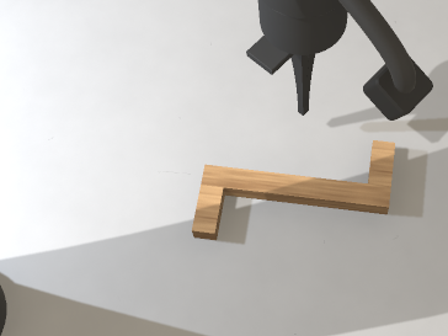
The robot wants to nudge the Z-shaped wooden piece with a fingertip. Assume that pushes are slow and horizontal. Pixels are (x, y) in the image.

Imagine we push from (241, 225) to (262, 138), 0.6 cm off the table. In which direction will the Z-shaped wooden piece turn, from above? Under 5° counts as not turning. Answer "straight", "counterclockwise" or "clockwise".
clockwise
